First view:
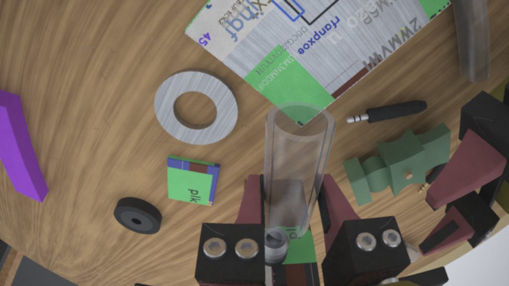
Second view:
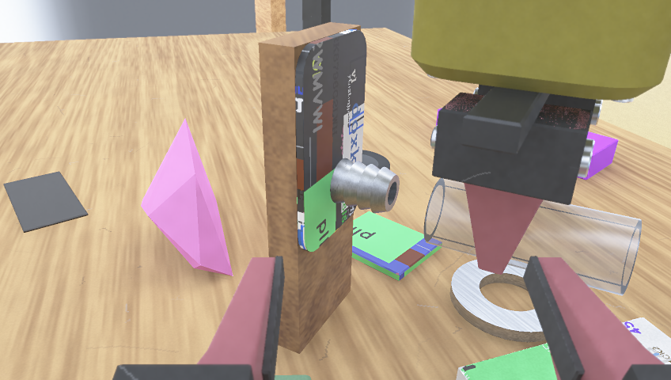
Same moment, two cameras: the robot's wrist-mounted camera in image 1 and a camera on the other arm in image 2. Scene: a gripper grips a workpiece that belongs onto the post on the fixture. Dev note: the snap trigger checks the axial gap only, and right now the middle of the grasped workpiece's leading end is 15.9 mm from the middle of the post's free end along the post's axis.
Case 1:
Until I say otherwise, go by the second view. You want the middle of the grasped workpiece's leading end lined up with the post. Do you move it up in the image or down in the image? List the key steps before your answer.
Leading end at (434, 210), post at (392, 193)
Gap along the axis ≈ 15.9 mm
Pushed straight on, it lands at (387, 198)
Its miss has a component of 6.1 px down in the image
Scale that way ≈ 3.06 px/mm
Offset = 6.1 / 3.06 = 2.0 mm
Answer: up
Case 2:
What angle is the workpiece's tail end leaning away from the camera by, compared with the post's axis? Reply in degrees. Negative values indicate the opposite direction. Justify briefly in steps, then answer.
If it were straight, the workpiece would be seen about 77° from end-on
It's seen about 77° from end-on
Its tail end leans 77 - 77 = 0°
Answer: 0
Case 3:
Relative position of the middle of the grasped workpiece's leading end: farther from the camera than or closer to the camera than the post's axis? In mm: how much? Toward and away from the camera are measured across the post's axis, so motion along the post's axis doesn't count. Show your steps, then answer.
The second view: leading end at (434, 210), post at (392, 193)
The first view: leading end at (286, 220), post at (274, 237)
Let g be the gap along the axis, d the offset away from the second view's camera, and s the offset downward in the second view
s ≈ 2.0 mm
In the second view it looks 13.9 mm out along the axis: 0.95 g + 0.31 d = 13.9
In the first view it looks 4.4 mm across the axis (right is positive): -0.94 d + 0.34 s = 4.4
Solving: g = 15.9 mm, d = -4.0 mm
Answer: closer, 4.0 mm
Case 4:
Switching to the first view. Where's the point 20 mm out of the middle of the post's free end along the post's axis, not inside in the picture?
(276, 215)
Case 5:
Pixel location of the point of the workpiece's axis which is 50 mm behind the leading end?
(299, 131)
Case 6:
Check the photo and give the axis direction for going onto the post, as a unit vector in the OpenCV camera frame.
[0.00, 0.78, 0.63]
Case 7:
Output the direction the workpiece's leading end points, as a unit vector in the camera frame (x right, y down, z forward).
[0.00, 0.77, 0.63]
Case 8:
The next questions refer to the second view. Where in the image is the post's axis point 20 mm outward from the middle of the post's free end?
(451, 207)
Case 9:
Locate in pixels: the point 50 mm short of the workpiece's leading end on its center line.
(612, 253)
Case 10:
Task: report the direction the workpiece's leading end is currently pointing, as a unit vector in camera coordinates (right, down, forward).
[-0.89, -0.22, 0.41]
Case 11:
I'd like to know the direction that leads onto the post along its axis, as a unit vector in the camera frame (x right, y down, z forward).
[-0.89, -0.23, 0.41]
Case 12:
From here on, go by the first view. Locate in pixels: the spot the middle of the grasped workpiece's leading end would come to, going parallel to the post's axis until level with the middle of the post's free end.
(283, 237)
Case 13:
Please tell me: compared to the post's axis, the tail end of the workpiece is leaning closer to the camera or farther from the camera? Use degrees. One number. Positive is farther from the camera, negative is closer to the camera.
-1
